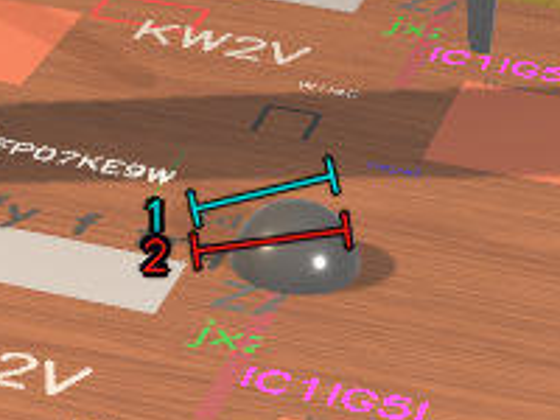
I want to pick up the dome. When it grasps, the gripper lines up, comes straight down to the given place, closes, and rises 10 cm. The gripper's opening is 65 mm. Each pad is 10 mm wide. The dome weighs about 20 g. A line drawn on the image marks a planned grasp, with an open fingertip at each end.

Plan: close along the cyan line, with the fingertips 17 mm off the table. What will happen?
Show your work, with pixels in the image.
Open fingertips: (194, 209) and (332, 175)
Way in: clear.
Between the pads: nothing. They close 5 mm to the side of it.
Answer: The fingers miss it, and close on air.
